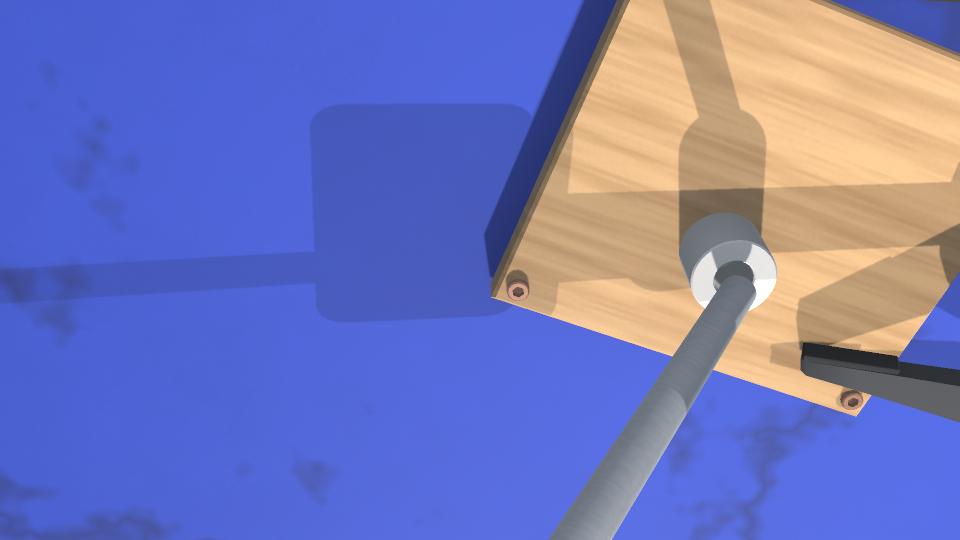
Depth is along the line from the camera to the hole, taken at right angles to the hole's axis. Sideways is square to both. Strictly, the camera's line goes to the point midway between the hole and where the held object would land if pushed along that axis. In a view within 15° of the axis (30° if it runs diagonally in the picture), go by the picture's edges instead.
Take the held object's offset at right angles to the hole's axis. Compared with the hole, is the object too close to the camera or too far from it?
Too far
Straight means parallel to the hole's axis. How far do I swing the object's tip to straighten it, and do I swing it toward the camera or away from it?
16°, toward the camera
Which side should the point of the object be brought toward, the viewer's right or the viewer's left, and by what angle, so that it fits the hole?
The viewer's left, 25°
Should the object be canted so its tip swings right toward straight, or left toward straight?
Left
